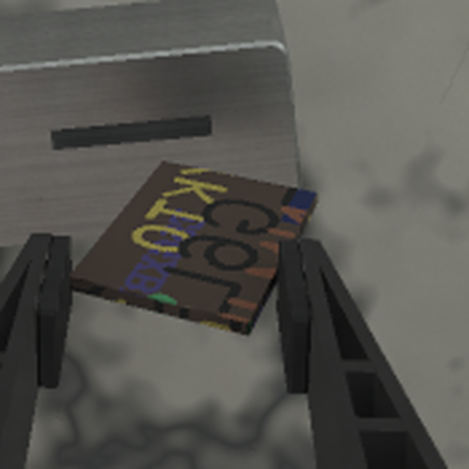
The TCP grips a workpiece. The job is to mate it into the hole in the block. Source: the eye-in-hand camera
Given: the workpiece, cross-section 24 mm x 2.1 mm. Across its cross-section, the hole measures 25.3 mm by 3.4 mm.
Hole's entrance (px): (131, 132)
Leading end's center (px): (238, 181)
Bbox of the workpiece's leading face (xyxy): [163, 160, 317, 204]
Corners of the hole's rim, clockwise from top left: (50, 130), (210, 115), (212, 135), (52, 150)
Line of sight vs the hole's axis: 25 degrees
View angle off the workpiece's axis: 34 degrees
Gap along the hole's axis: 1.10 cm
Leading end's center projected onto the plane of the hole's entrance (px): (235, 148)
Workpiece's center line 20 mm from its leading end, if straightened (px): (245, 254)
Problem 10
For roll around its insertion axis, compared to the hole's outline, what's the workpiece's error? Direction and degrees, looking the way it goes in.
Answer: Clockwise 7°
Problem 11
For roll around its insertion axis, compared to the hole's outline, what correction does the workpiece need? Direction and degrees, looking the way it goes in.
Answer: Counterclockwise 7°
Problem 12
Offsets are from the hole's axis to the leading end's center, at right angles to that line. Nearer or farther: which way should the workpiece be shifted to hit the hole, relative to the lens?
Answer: Nearer
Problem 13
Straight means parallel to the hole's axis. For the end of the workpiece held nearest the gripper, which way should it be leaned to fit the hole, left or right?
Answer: right
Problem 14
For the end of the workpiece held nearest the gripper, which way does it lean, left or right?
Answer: left
